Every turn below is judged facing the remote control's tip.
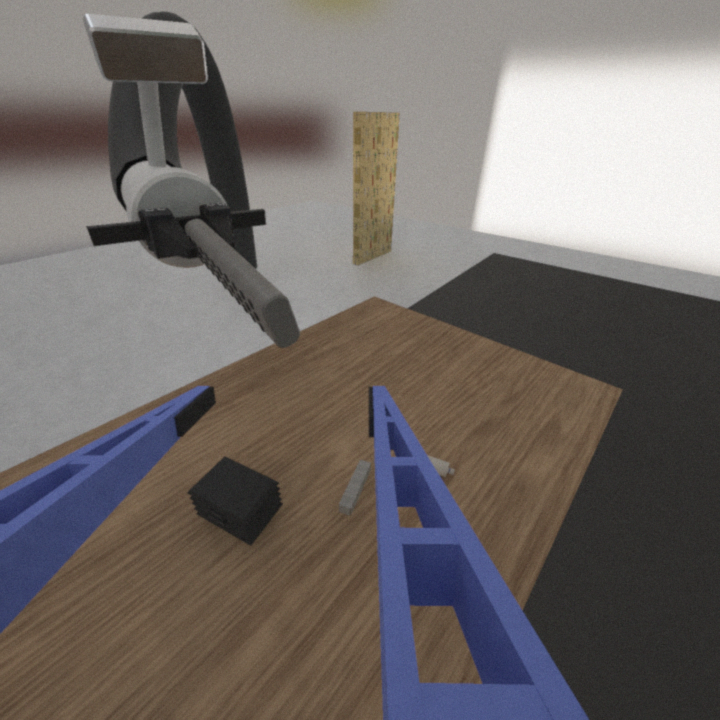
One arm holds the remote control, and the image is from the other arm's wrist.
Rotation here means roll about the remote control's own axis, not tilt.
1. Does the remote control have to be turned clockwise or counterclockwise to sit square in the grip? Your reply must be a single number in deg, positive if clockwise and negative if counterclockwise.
16
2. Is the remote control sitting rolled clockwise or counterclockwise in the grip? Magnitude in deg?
Counterclockwise, 16 deg
